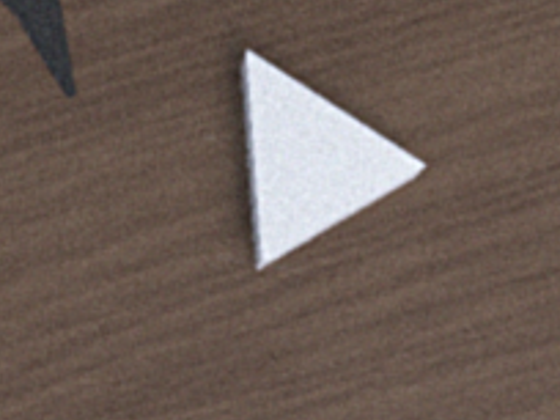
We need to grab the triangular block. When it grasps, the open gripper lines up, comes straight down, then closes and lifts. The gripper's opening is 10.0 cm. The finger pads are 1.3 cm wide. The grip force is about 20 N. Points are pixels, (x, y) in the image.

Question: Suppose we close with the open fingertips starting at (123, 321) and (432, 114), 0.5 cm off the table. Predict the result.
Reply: It's held firmly, and lifts cleanly.
